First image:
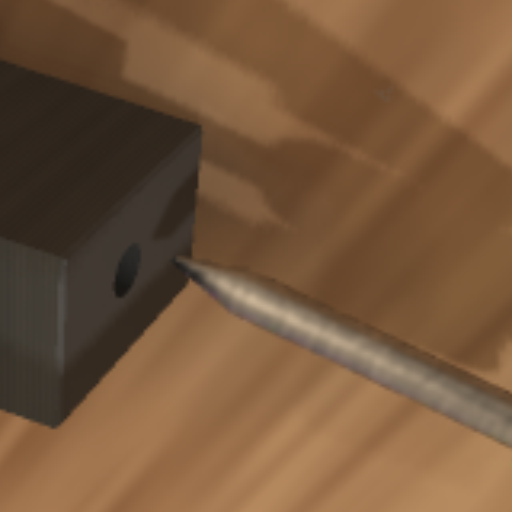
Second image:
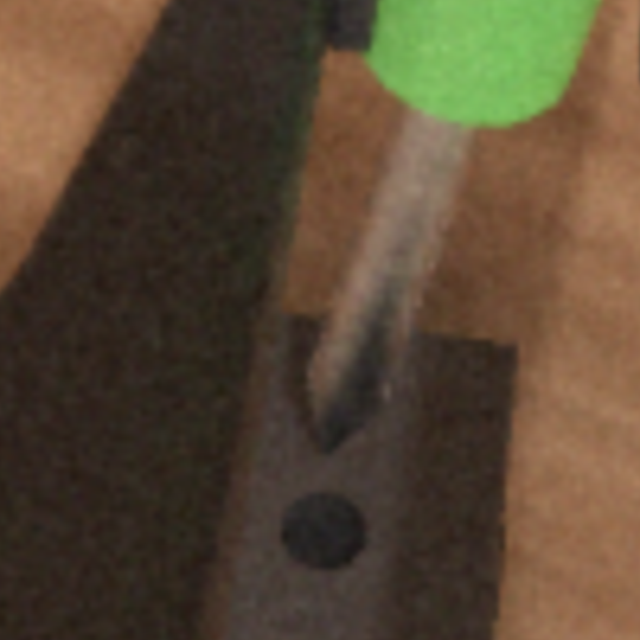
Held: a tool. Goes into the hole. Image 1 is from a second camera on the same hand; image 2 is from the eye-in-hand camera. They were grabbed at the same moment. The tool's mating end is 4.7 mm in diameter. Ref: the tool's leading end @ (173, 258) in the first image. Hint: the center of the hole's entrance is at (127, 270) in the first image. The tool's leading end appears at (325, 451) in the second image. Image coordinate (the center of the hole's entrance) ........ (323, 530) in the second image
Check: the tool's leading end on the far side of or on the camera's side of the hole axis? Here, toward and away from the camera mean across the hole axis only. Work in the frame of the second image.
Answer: far side
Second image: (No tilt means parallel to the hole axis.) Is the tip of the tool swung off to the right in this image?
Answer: No.
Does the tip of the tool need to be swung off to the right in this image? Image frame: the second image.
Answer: Yes.
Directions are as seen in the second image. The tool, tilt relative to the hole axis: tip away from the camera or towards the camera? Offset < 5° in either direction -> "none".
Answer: none
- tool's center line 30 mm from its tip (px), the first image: (468, 400)
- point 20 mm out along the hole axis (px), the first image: (333, 340)
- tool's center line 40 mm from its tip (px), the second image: (472, 12)
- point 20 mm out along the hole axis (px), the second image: (334, 327)
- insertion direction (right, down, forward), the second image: [0.02, 0.74, 0.67]
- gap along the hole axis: 3 mm
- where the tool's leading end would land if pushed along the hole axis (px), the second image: (324, 478)
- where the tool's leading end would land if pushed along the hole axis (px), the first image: (145, 249)
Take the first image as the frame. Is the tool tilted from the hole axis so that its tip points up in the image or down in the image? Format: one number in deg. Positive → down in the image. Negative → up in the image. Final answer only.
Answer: -7
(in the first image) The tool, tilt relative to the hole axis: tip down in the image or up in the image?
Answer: up
